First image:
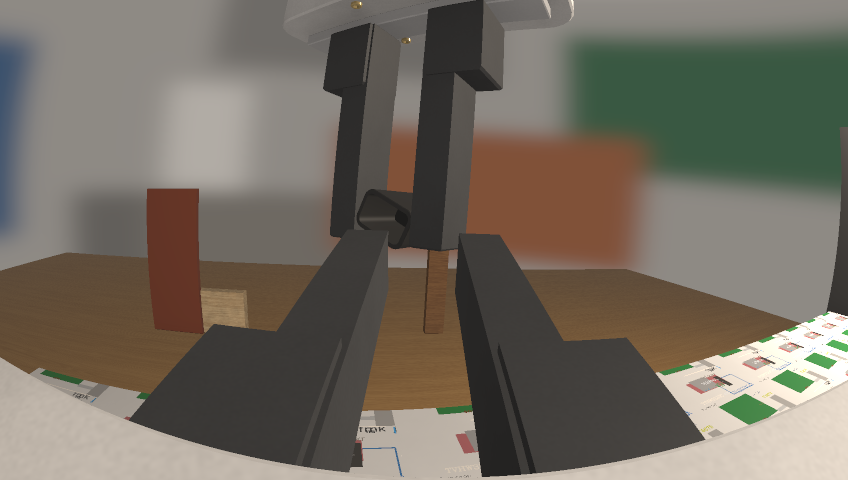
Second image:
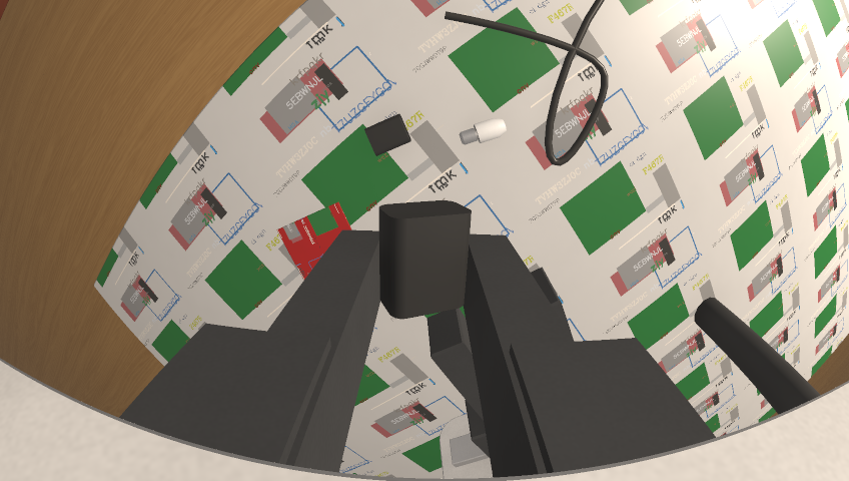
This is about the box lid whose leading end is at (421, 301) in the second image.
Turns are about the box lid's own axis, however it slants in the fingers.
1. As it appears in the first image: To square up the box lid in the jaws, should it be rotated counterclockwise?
Yes
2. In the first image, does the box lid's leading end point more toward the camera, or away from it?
Toward
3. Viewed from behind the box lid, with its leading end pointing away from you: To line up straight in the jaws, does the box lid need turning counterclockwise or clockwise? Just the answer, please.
Clockwise
